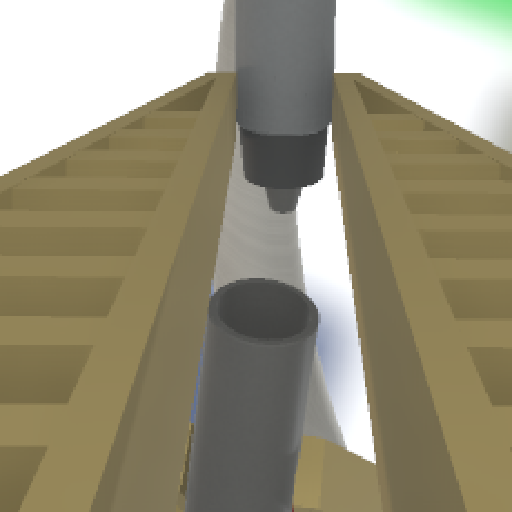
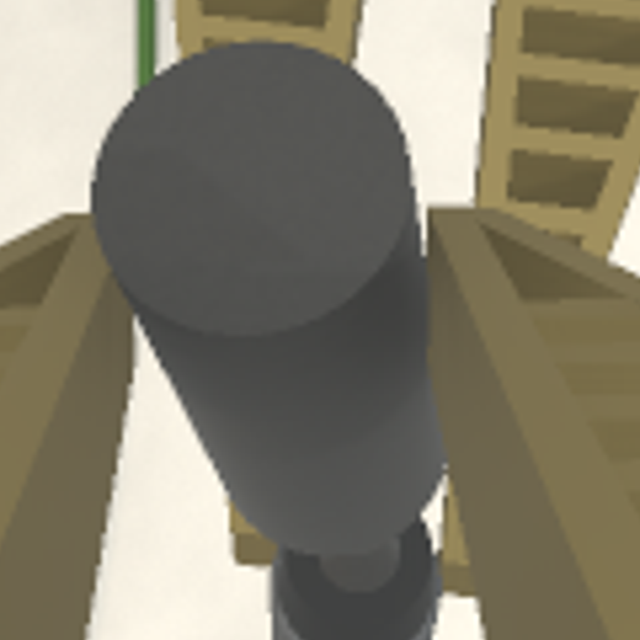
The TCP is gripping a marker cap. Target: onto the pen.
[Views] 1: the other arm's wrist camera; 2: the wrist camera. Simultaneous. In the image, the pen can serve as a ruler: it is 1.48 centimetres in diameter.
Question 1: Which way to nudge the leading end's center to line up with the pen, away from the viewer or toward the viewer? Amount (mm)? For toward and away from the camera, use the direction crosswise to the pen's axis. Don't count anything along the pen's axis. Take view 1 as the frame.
Away, 1 mm
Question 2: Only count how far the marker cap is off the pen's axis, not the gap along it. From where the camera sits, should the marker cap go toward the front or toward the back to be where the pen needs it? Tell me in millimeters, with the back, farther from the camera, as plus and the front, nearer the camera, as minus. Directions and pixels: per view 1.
+1 mm
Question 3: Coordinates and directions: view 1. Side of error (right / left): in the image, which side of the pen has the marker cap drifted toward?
Left
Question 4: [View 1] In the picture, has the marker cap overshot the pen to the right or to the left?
It has overshot to the left.
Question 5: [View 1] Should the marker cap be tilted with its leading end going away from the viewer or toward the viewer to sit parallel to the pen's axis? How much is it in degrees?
Away, 4°
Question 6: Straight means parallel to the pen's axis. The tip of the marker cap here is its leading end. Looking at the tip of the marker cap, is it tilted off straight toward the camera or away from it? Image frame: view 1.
Toward
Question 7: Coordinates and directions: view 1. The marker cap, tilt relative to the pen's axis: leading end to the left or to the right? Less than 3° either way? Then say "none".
Right
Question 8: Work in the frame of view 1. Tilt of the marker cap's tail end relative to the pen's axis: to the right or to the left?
Left
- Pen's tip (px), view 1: [283, 207]
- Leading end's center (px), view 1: [264, 309]
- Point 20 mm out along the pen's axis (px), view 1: [281, 319]
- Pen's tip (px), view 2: [360, 530]
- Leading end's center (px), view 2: [332, 437]
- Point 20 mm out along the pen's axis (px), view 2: [368, 448]
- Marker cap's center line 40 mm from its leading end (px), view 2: [266, 234]
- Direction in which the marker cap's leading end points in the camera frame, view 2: [0.12, 0.52, 0.85]
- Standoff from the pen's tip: 17 mm
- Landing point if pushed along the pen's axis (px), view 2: [328, 508]
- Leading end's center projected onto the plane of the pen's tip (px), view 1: [264, 211]
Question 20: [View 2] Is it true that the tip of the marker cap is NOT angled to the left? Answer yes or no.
yes
